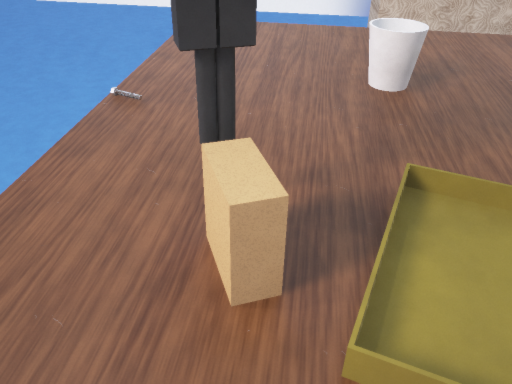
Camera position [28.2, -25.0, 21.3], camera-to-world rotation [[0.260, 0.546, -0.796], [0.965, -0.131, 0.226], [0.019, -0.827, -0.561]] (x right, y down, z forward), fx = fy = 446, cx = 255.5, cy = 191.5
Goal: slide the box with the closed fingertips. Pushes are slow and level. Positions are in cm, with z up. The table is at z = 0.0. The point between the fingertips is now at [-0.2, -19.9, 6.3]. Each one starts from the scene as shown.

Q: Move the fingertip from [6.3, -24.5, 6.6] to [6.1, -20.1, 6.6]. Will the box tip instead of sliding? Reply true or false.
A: true

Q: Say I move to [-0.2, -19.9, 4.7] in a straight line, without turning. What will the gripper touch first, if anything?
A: Nothing

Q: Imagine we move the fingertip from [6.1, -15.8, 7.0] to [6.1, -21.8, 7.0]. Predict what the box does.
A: It starts to tip over.

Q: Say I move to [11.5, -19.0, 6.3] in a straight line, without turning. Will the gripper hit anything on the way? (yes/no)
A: yes

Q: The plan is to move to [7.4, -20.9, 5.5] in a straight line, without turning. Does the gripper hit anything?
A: Yes
